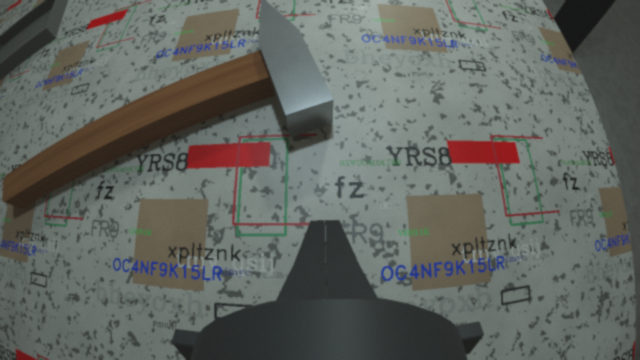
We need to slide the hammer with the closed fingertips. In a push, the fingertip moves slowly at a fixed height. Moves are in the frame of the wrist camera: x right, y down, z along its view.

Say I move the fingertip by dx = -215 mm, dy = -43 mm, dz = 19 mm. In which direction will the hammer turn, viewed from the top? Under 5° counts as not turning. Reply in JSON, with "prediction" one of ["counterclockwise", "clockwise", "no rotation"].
{"prediction": "clockwise"}

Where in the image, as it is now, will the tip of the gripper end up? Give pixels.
(34, 149)

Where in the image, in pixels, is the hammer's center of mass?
(262, 75)
